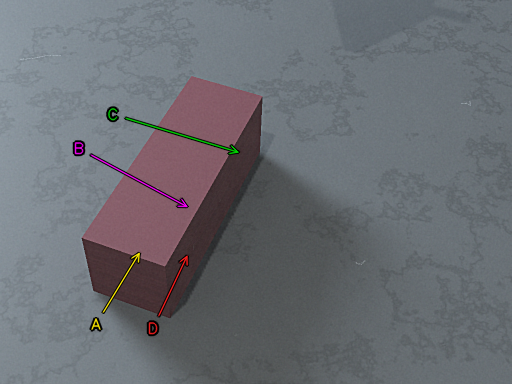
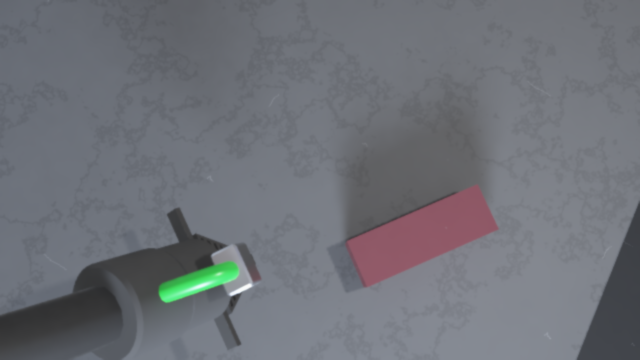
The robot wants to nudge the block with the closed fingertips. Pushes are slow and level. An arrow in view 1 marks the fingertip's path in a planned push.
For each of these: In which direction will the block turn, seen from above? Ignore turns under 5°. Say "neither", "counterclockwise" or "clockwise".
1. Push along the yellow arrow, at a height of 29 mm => neither
